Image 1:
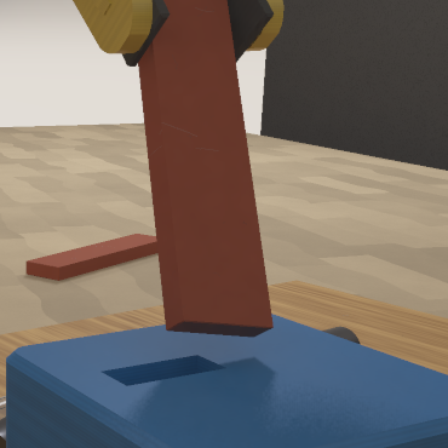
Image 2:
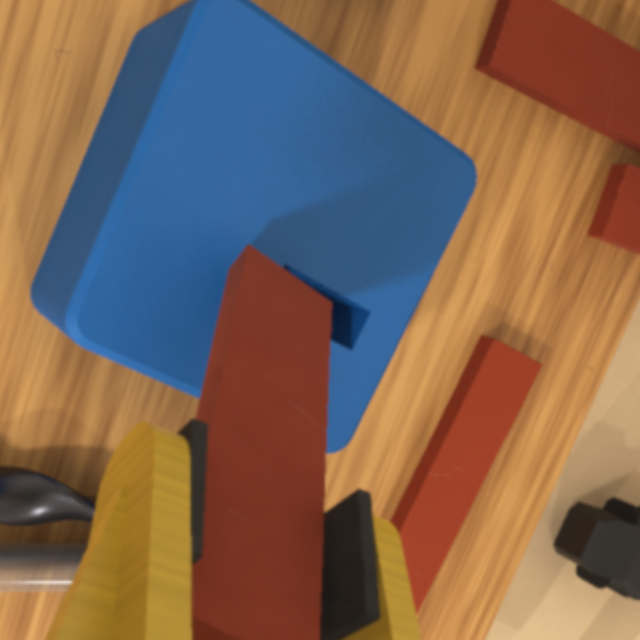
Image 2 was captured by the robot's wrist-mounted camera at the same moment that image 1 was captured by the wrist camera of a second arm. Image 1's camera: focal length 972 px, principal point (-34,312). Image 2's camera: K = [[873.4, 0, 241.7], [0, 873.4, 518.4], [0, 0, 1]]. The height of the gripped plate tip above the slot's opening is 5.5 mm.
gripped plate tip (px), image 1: (220,329)
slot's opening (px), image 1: (163,369)
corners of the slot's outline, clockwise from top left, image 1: (100,371), (197,354), (227,368), (126,386)
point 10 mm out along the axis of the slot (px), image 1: (166,312)
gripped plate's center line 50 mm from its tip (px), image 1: (188,76)
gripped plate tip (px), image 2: (280,285)
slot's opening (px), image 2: (319,308)
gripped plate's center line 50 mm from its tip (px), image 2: (257,471)
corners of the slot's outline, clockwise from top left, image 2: (284,263), (371,311), (352,350), (265,306)
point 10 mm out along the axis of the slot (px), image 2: (344,316)
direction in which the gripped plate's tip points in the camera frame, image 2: [0.09, -0.68, 0.73]
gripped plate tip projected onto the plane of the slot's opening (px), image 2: (268,282)
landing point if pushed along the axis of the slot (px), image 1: (218,360)

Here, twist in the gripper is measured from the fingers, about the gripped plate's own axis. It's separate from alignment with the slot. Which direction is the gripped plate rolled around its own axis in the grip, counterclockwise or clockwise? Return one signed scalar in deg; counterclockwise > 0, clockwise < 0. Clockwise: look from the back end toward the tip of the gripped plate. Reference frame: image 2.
-1

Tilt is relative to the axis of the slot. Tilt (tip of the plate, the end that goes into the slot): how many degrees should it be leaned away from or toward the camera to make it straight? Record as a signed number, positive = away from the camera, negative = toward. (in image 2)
-20°

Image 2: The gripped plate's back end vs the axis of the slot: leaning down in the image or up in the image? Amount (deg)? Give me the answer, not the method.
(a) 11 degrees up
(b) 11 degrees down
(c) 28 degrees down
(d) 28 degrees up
c

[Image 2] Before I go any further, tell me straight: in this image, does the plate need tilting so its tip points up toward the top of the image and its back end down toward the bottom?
No

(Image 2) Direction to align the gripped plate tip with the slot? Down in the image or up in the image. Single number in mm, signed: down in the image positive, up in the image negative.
+2

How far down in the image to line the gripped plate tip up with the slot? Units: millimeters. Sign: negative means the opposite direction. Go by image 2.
+2

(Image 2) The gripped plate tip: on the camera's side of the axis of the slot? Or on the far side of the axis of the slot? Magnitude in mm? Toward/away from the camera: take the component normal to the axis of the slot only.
camera's side, 11 mm

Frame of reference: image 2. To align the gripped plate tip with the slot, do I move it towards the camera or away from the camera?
away

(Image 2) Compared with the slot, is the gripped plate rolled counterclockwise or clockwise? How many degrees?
clockwise, 5 degrees

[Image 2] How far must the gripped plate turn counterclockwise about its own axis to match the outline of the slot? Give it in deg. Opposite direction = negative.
+5

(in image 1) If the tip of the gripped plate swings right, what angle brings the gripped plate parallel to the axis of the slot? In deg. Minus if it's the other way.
-9

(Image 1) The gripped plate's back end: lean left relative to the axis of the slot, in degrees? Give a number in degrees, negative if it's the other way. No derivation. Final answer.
+9
